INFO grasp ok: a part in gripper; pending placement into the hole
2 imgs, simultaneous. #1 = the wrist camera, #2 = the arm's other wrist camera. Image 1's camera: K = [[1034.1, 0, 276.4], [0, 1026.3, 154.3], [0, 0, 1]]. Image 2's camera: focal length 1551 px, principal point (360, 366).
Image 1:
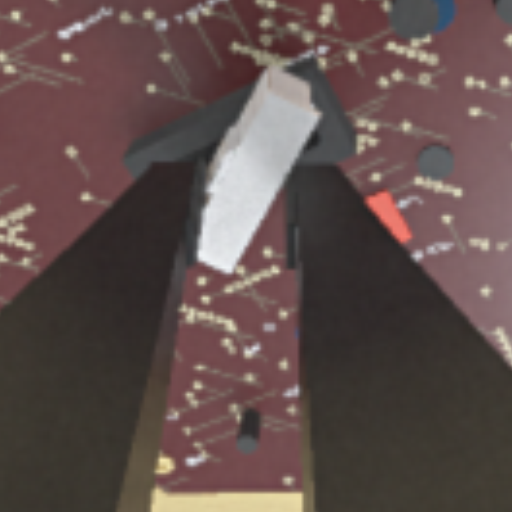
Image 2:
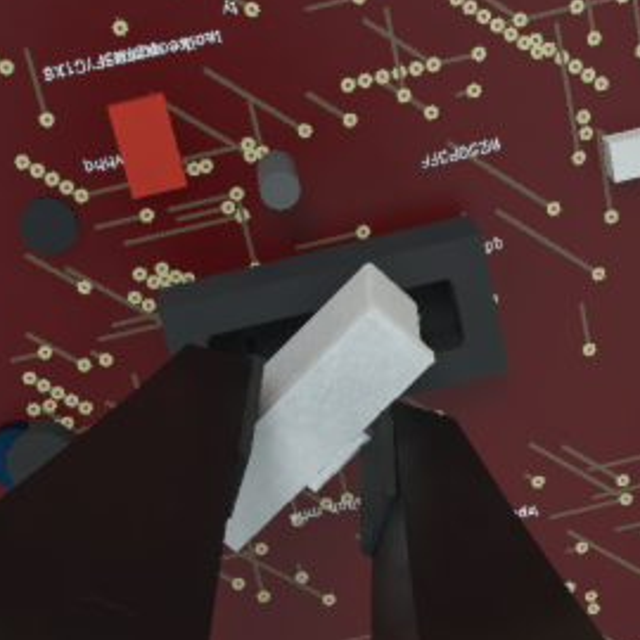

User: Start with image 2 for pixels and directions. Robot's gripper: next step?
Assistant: Swing the part's tail end 6° right, pivoting on its leading end. Roll it 34° clockwise, as seen from its tail end. Shift the part 3.3 mm right and 1.4 mm to the near side. Then guide it straight in.

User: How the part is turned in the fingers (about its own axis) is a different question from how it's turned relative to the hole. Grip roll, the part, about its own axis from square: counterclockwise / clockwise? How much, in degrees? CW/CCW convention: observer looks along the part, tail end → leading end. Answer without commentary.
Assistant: 26° clockwise
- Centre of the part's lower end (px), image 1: (251, 144)
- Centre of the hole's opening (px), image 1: (237, 156)
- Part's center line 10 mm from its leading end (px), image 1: (249, 170)
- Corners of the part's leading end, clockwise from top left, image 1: (268, 63), (311, 84), (235, 220), (194, 201)
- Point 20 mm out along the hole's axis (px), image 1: (218, 219)
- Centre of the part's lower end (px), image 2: (308, 368)
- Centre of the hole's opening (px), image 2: (336, 341)
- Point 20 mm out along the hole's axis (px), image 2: (356, 419)
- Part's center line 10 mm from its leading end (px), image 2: (304, 409)
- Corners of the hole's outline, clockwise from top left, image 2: (204, 336), (452, 277), (466, 346), (222, 404)
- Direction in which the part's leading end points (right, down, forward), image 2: [0.00, -0.37, 0.93]
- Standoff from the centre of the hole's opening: 1.6 mm
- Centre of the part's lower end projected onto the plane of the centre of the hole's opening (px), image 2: (307, 362)
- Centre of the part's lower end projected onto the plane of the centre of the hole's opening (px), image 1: (252, 140)
